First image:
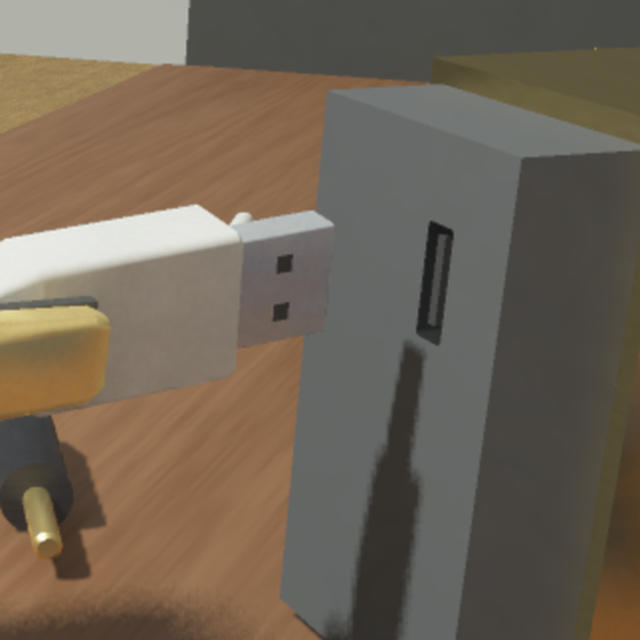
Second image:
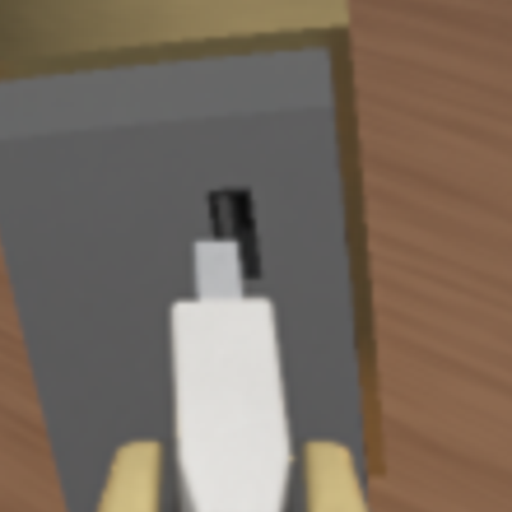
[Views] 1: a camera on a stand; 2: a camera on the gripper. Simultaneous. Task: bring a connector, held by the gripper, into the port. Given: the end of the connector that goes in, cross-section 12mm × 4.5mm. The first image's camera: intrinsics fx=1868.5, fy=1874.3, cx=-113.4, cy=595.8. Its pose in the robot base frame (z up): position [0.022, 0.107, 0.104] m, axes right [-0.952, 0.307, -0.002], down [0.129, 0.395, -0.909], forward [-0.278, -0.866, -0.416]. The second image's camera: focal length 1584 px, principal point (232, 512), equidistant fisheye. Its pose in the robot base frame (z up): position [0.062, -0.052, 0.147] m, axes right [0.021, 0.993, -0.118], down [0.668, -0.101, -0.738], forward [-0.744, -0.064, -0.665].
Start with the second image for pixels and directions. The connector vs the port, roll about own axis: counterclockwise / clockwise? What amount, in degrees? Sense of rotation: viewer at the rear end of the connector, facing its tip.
clockwise, 7°
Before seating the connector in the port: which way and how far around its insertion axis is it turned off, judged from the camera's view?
clockwise 7°
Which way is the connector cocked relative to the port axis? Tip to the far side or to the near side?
near side
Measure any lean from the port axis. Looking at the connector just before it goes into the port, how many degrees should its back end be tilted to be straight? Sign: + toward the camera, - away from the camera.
+4°
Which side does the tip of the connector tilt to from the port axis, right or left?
left
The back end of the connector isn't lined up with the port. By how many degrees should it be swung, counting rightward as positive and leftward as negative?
-5°
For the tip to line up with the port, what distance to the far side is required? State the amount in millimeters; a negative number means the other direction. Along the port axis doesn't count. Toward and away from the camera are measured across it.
2
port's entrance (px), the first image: (434, 283)
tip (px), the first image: (319, 271)
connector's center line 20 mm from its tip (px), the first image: (147, 304)
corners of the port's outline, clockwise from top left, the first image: (429, 219), (454, 230), (439, 347), (415, 334)
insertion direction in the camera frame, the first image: [0.96, -0.11, 0.24]
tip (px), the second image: (215, 285)
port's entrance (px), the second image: (235, 235)
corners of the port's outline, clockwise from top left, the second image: (206, 190), (250, 186), (262, 278), (220, 282)
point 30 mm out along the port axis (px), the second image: (229, 395)
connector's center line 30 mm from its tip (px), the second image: (232, 483)
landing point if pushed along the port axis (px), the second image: (218, 223)
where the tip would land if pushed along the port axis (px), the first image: (428, 262)
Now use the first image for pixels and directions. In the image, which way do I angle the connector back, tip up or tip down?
Tip down
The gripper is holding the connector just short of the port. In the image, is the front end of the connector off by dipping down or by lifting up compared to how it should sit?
up
